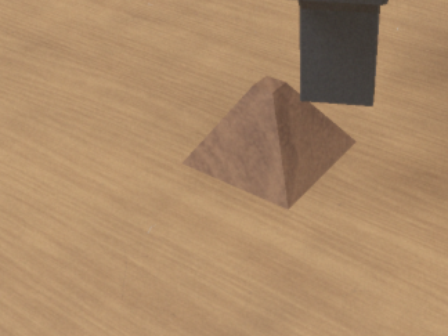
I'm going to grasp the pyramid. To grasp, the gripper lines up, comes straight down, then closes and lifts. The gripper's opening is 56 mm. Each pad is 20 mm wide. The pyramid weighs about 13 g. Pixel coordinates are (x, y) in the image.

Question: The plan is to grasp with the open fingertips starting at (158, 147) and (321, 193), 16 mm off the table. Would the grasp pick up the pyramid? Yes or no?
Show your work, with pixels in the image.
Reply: Way in: clear.
Between the pads: nothing. They close 9 mm to the side of it.
Answer: No
